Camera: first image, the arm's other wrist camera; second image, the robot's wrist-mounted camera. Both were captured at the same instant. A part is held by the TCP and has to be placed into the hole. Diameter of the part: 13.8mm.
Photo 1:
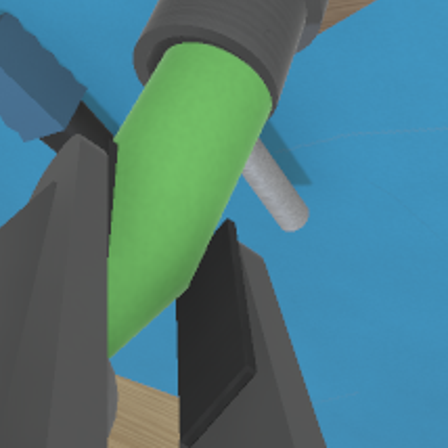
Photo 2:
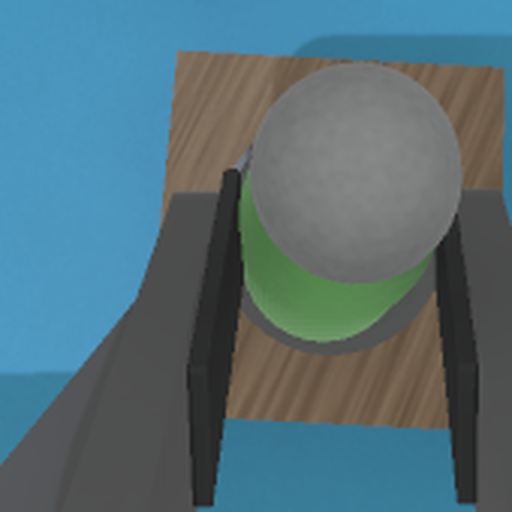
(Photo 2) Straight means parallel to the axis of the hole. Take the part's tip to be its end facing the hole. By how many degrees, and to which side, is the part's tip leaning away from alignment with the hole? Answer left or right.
3 degrees, left
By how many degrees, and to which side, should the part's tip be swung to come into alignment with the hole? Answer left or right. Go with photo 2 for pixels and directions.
3 degrees, right
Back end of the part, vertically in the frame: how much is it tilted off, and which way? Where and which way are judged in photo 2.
6°, up
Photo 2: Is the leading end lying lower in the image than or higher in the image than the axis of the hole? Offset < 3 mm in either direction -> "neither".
neither
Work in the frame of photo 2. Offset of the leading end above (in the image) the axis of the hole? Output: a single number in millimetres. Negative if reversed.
-2.4
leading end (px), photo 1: [217, 81]
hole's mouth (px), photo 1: [203, 79]
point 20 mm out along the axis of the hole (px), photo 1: [141, 225]
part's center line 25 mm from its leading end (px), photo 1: [115, 273]
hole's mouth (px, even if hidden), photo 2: [333, 222]
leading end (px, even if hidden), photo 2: [323, 252]
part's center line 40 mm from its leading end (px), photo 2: [359, 163]
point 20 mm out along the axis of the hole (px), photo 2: [334, 211]
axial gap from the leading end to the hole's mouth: 0.9 mm
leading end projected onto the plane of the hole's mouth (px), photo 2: [323, 252]
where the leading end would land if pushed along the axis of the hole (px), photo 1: [219, 75]
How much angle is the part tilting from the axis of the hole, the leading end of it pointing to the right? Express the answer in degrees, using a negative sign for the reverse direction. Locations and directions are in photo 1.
5
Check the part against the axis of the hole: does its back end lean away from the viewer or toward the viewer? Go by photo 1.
away
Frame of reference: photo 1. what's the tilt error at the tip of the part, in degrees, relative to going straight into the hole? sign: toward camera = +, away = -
+5°
